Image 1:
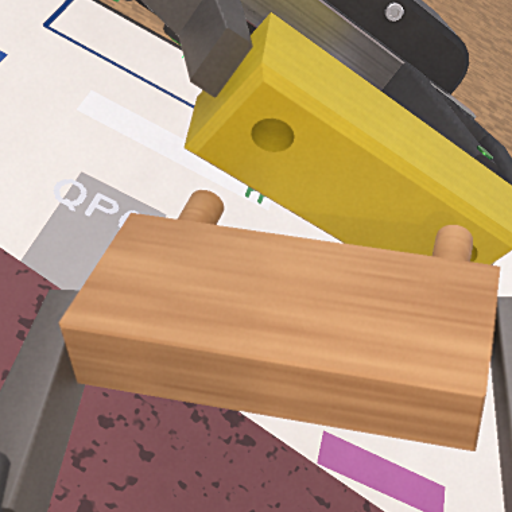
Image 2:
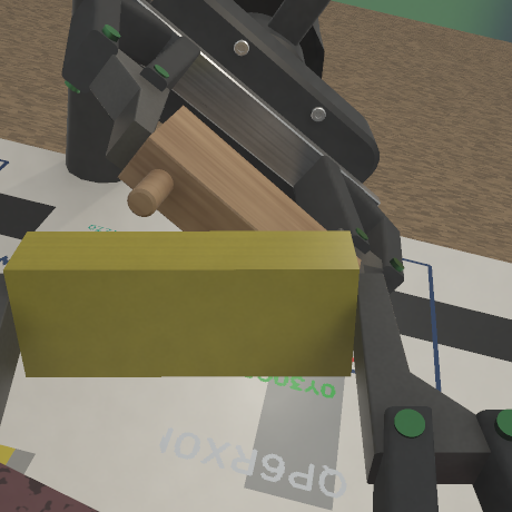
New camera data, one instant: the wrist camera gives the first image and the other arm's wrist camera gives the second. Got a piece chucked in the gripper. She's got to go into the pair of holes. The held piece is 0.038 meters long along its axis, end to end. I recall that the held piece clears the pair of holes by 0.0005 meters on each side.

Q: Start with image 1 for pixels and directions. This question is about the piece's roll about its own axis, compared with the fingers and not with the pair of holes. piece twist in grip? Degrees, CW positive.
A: +1.5°
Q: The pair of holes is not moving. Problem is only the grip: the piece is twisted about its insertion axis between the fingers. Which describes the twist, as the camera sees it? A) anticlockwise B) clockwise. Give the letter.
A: B
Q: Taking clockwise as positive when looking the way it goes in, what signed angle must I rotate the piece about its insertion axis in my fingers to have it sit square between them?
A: -1.5°
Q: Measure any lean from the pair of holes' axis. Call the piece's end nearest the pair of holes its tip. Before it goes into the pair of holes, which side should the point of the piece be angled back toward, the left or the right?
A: It should be angled back toward the left.
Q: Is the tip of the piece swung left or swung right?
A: It's swung right.
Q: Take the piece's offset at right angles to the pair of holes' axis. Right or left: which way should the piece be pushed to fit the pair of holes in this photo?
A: It should be pushed to the right.
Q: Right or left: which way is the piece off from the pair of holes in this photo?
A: It's off to the left.
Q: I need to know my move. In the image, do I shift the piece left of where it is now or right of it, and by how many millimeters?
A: Right of it, 7.3 mm
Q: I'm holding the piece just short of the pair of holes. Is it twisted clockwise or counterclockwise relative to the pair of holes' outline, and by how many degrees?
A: Counterclockwise, 39.7 degrees.
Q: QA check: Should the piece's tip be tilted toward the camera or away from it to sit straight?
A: The tip should be tilted 5.7° toward the camera.
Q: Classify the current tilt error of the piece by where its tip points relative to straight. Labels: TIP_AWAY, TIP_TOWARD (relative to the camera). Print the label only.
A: TIP_AWAY
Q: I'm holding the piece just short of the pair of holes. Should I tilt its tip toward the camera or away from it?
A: Toward the camera.
